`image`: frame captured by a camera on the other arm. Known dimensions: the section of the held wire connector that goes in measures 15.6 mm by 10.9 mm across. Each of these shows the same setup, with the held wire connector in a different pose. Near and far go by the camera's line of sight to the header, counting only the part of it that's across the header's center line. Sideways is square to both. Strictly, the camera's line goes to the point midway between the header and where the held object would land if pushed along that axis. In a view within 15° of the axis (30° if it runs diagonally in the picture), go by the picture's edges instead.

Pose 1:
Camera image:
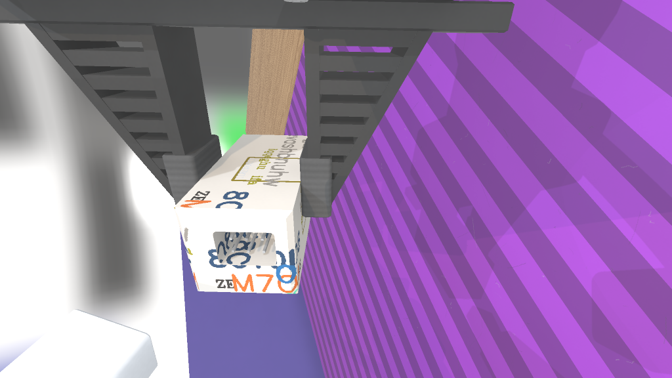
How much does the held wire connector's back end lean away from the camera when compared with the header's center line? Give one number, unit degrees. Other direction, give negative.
7

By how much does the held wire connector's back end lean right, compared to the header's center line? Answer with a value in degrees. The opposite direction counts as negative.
-9

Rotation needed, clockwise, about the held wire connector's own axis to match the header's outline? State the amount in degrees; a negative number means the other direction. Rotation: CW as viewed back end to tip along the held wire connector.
-9
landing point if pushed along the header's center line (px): [183, 248]
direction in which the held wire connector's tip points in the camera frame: [0.22, -0.48, 0.85]

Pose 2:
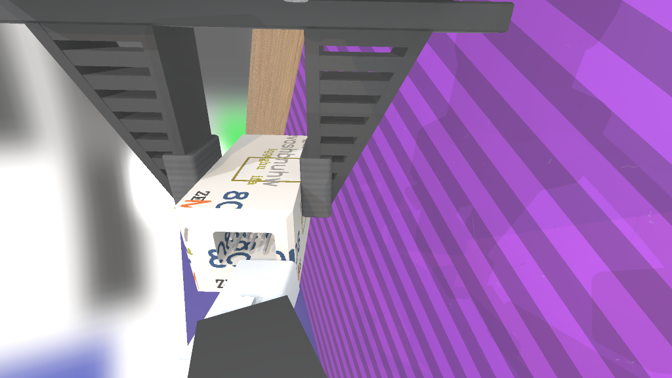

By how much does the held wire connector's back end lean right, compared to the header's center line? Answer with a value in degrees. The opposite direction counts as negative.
-6

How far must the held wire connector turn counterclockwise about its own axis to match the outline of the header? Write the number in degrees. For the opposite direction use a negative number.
-5

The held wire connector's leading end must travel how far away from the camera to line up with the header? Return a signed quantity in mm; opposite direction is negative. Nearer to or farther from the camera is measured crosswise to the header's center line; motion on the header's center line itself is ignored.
-5

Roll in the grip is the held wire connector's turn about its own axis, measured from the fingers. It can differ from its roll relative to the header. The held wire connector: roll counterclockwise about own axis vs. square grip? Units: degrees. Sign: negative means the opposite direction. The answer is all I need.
5
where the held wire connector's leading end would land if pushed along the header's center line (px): [270, 271]
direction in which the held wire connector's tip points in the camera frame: [0.11, -0.46, 0.88]

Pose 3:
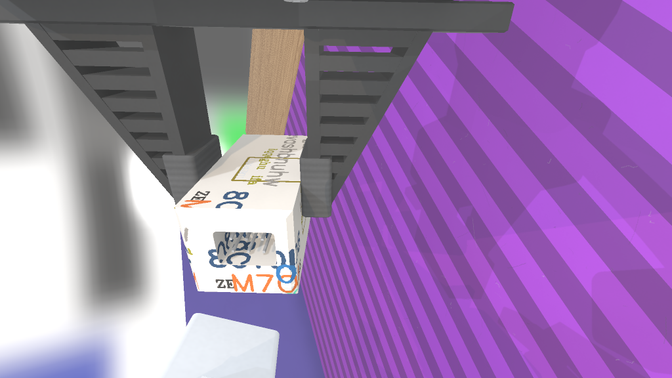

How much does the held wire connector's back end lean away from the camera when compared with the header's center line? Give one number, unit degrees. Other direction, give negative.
-18

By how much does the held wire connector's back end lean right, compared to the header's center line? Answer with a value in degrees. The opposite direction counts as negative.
0

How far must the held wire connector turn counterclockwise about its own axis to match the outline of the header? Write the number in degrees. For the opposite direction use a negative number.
19

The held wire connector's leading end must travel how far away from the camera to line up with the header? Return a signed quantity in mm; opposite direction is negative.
2
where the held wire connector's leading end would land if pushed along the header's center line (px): [264, 248]
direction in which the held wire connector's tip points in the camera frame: [-0.11, -0.21, 0.97]

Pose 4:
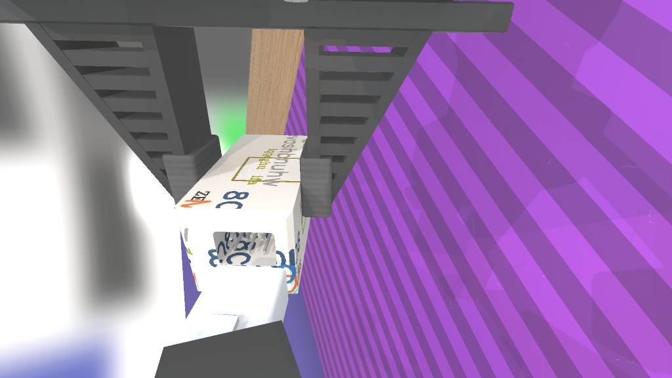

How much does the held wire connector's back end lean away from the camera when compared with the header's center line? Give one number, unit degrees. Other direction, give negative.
2

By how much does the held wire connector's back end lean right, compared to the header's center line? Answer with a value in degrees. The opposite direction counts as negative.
-2

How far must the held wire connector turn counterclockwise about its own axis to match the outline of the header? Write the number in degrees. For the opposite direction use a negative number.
0
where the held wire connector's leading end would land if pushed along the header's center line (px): [265, 249]
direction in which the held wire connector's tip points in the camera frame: [0.06, -0.49, 0.87]

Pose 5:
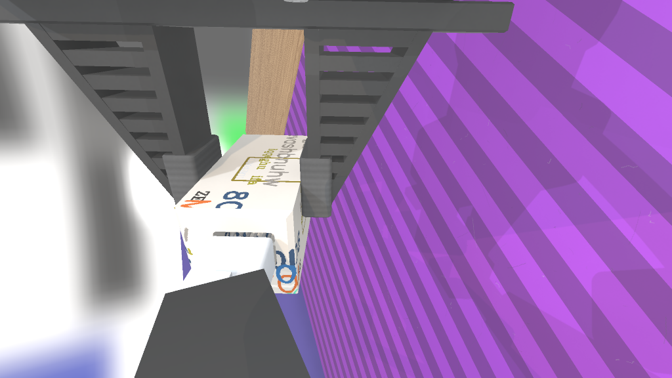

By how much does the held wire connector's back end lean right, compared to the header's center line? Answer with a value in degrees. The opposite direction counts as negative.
0

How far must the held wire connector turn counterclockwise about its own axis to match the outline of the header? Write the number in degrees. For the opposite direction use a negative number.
0

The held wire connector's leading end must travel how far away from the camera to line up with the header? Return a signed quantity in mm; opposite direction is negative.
0

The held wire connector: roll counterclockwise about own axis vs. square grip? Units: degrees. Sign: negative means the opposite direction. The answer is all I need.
0
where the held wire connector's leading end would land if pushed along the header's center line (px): [245, 249]
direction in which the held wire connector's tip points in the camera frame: [0.02, -0.47, 0.88]

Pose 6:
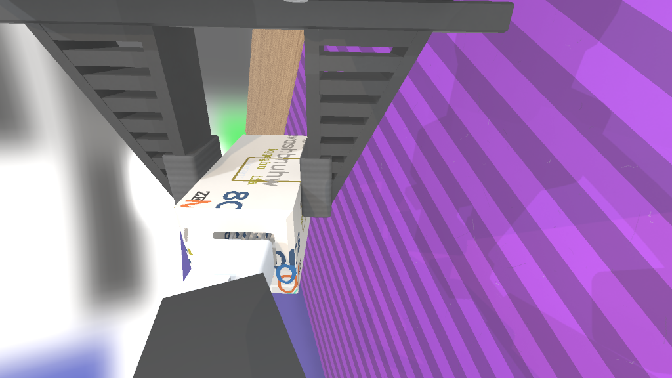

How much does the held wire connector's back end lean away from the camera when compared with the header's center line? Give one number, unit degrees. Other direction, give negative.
0

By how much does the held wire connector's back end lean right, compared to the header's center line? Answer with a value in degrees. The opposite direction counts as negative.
0

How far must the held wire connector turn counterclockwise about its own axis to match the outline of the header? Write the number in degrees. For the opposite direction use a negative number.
0

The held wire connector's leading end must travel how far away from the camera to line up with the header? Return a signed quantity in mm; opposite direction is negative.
0

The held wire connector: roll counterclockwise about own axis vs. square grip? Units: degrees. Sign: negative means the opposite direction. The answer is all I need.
0
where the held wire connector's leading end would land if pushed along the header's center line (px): [245, 249]
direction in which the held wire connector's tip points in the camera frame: [0.02, -0.48, 0.88]
